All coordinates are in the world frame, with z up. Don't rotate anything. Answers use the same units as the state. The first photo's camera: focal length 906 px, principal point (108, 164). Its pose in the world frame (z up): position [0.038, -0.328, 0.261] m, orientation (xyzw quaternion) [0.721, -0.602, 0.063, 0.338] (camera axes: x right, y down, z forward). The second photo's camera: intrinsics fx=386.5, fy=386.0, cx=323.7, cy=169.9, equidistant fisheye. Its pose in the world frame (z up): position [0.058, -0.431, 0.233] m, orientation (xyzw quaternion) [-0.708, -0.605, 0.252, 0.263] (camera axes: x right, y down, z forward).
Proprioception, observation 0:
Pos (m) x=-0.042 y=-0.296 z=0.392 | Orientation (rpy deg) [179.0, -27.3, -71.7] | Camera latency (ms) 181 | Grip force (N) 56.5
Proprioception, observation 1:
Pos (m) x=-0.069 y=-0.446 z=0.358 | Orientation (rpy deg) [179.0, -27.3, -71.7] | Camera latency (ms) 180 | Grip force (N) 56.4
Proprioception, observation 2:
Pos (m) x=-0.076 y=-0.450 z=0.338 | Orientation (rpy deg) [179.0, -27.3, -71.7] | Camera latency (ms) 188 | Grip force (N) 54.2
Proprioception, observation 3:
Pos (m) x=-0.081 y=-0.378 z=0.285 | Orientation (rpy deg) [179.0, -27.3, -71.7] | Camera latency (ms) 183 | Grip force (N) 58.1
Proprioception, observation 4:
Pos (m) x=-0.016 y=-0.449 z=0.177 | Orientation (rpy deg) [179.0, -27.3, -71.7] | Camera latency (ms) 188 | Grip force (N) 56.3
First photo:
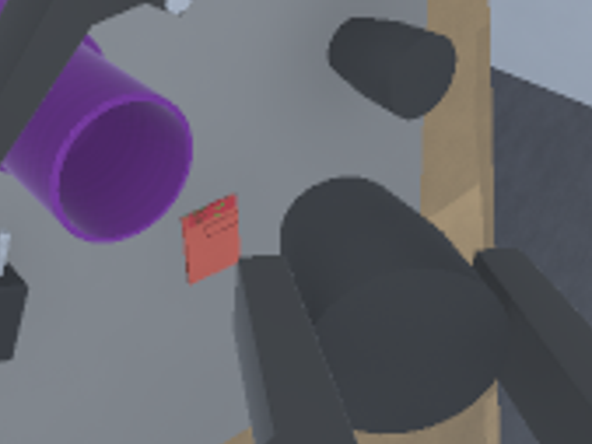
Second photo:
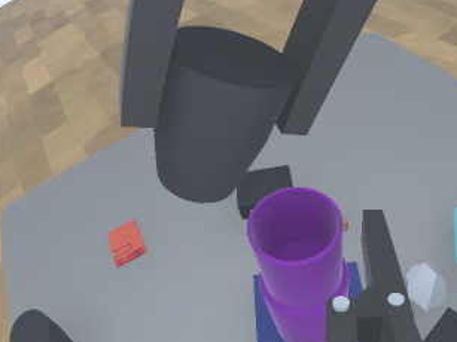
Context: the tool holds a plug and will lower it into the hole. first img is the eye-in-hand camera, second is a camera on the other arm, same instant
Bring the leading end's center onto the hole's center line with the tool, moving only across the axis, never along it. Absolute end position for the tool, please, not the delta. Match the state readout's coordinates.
x=-0.022 y=-0.425 z=0.177

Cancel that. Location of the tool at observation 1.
x=-0.069 y=-0.446 z=0.358
